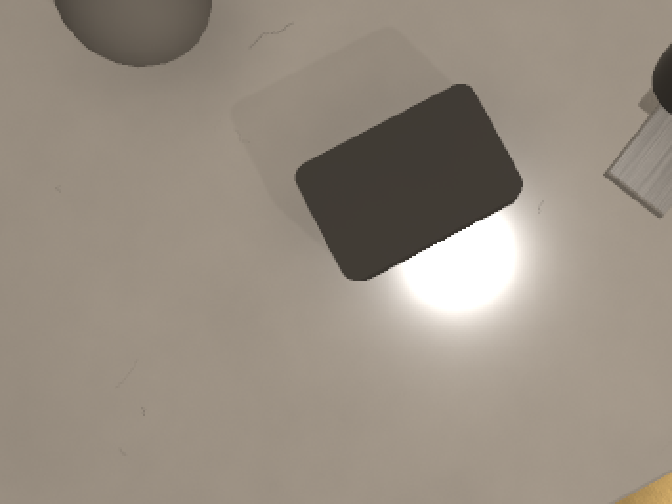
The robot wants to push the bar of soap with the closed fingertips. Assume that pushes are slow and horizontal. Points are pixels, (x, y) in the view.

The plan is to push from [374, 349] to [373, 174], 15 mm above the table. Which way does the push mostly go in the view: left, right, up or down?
up

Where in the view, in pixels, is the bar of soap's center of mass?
[411, 184]

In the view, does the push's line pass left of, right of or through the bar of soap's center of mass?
Left of it

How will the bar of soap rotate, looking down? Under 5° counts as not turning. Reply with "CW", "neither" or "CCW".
CW
